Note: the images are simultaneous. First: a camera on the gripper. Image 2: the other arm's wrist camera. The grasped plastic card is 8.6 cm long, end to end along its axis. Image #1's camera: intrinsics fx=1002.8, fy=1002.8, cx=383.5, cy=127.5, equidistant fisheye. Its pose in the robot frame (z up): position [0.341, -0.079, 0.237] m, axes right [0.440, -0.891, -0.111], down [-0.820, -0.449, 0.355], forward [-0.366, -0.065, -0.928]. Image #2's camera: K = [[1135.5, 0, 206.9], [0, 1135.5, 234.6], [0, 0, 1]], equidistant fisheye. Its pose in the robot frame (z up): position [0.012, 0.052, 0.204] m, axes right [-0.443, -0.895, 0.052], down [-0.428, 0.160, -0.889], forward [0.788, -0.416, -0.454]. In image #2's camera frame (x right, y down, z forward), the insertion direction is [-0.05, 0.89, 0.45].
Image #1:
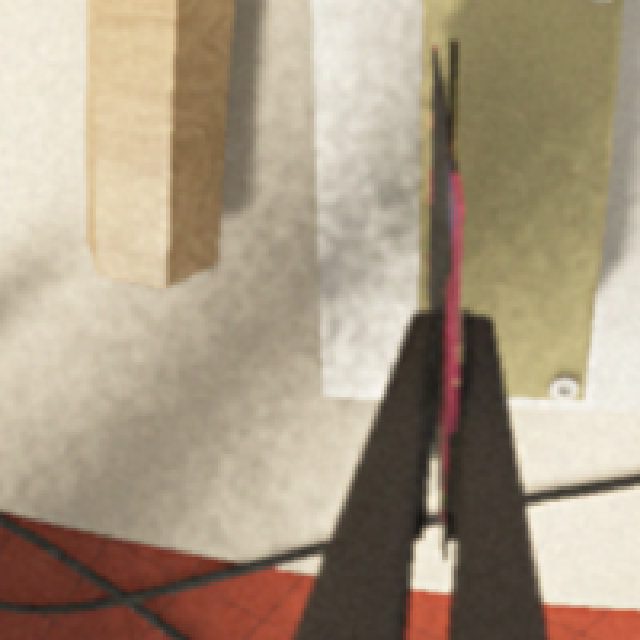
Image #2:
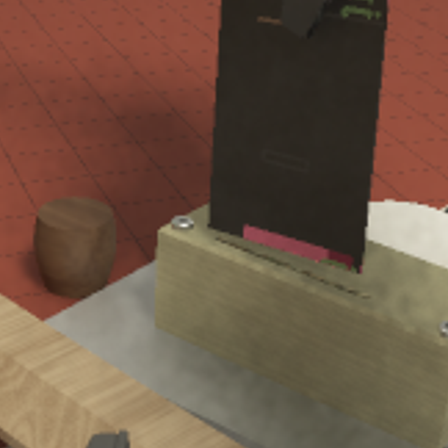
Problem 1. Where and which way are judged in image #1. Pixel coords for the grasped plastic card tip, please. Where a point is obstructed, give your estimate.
(431, 173)
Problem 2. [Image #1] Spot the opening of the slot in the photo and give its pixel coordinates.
(451, 166)
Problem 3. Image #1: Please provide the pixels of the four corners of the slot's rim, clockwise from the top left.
(450, 46), (457, 46), (450, 275), (444, 275)
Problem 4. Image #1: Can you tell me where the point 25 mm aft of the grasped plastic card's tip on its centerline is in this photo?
(435, 219)
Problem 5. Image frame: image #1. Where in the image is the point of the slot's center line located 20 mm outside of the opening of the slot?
(445, 206)
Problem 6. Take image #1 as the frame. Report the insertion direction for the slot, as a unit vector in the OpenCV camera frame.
[0.11, -0.36, 0.93]
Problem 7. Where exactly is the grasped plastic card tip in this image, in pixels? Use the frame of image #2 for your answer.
(281, 250)
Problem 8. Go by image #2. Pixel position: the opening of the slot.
(289, 266)
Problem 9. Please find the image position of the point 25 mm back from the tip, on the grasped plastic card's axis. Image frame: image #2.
(288, 168)
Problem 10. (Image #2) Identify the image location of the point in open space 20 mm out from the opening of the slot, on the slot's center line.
(295, 206)
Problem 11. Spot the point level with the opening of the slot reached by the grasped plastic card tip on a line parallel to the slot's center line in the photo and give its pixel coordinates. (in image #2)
(280, 270)
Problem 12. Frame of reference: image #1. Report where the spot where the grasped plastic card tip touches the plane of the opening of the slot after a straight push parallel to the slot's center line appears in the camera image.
(433, 161)
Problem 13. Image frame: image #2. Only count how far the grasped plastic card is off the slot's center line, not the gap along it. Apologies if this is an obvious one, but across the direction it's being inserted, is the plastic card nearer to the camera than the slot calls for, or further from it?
nearer
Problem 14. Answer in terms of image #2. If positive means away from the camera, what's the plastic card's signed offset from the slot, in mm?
-2.6 mm
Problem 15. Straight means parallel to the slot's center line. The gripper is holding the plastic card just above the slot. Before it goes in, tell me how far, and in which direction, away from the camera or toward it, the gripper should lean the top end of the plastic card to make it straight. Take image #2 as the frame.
7 degrees, toward the camera
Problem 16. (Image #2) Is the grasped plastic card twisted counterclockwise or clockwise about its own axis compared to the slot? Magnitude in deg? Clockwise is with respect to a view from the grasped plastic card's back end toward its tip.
0 deg
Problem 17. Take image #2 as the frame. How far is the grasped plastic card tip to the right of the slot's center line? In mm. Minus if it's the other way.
-2.8
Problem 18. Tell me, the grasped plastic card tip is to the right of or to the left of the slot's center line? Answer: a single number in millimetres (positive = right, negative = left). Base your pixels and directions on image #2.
-2.8
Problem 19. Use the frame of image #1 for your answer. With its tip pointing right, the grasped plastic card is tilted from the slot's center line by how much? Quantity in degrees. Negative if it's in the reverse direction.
-5
